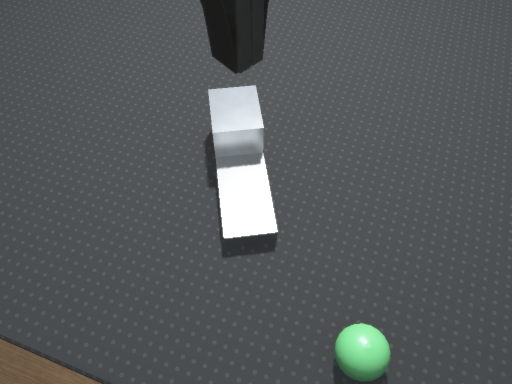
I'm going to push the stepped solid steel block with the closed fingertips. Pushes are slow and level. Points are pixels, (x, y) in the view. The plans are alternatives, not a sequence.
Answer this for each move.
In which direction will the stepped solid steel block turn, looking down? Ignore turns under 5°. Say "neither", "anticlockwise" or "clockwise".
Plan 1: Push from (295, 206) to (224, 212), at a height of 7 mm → clockwise
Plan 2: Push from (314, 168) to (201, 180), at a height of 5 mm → clockwise
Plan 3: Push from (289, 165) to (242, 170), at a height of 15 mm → clockwise
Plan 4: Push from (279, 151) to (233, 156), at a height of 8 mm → anticlockwise
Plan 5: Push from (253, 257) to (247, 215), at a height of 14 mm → neither
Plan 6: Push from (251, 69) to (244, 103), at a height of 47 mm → neither
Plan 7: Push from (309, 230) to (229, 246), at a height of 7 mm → clockwise
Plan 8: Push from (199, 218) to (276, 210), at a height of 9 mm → anticlockwise
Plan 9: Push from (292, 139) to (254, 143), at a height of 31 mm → neither
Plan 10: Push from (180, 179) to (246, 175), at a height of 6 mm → anticlockwise
